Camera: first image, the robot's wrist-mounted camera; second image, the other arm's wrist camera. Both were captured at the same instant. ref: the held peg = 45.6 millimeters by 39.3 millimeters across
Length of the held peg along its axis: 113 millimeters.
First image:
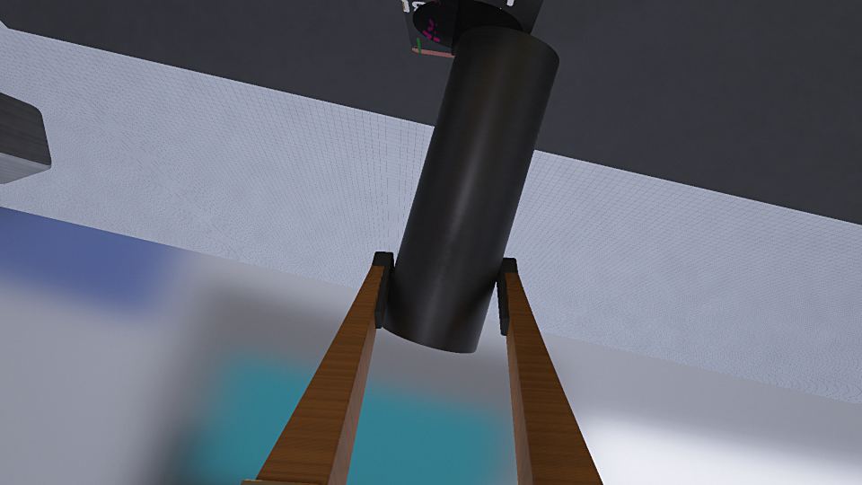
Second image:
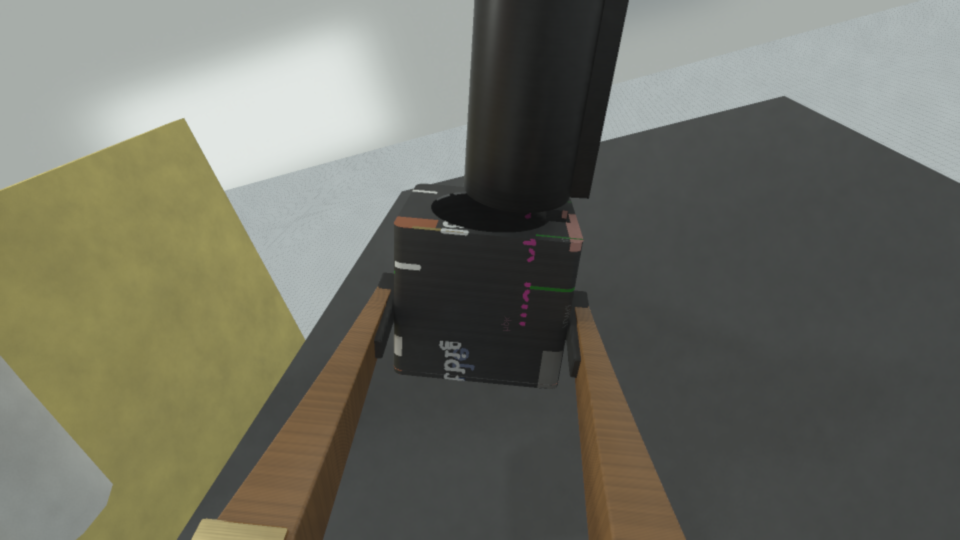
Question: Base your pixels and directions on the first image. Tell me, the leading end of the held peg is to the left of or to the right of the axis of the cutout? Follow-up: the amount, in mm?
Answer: right, 17 mm

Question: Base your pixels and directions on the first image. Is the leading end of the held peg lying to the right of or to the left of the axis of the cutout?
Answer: right

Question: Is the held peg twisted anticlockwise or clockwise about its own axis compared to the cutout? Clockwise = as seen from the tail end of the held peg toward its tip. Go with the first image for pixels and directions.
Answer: anticlockwise

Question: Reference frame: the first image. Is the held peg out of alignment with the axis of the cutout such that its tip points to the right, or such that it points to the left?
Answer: right

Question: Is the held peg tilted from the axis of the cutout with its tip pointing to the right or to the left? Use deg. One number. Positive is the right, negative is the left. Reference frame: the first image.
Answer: +7

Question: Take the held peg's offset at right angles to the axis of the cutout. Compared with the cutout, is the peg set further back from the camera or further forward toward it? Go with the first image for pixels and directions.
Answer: Further back

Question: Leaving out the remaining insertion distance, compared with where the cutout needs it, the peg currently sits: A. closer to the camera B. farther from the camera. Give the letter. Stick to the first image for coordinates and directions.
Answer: B

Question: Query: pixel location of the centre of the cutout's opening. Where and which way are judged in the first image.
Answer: (467, 28)

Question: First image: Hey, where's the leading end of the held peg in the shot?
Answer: (508, 52)

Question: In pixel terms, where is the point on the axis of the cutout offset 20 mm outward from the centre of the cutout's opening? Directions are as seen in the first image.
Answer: (458, 82)

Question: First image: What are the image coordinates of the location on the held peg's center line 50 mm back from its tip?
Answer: (472, 178)

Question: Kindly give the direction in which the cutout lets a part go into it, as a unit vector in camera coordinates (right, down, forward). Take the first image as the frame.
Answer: [0.16, -0.99, -0.01]

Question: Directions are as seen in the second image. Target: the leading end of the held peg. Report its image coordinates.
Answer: (516, 188)

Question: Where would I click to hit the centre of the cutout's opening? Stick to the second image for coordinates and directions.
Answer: (490, 209)

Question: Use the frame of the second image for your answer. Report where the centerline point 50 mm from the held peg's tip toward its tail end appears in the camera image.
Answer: (534, 42)

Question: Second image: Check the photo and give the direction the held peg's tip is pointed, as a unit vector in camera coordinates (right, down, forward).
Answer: [-0.07, 0.84, 0.54]

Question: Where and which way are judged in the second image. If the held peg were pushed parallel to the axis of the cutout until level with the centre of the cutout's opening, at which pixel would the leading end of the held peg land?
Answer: (516, 196)

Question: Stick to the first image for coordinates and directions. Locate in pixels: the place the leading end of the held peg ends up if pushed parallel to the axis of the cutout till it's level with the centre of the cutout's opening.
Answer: (510, 44)
